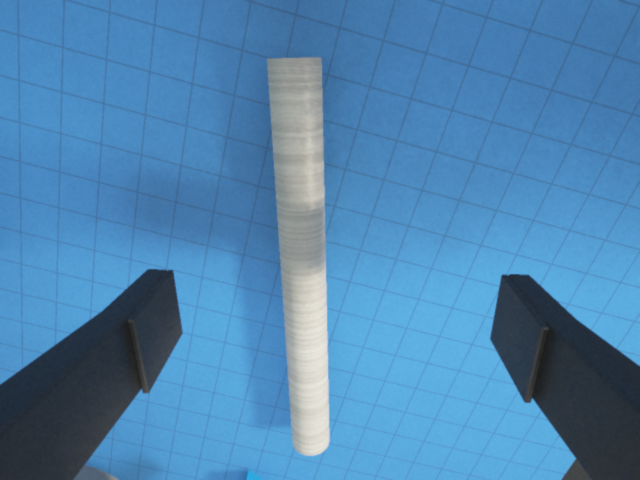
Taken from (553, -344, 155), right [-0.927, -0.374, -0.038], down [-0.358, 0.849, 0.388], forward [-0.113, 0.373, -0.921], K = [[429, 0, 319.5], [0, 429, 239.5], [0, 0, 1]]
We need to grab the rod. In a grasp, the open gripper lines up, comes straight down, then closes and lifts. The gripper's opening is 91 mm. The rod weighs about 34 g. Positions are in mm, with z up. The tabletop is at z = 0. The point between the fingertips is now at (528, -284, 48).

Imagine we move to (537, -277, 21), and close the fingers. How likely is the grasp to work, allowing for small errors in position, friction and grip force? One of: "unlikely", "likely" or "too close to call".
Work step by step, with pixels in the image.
Open fingertips: (175, 267) and (434, 271)
Their height above the table: 21 mm
Way in: clear.
Between the pads: nothing. They close 3 mm short of it.
Answer: unlikely

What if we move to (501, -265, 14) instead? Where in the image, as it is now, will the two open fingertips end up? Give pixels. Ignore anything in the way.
(264, 319) and (501, 323)

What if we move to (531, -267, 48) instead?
(154, 344) and (454, 350)

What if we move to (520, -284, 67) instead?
(183, 351) and (548, 358)

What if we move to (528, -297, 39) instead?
(199, 253) and (507, 257)

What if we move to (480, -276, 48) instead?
(321, 375) and (621, 382)

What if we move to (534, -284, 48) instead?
(159, 295) and (477, 300)
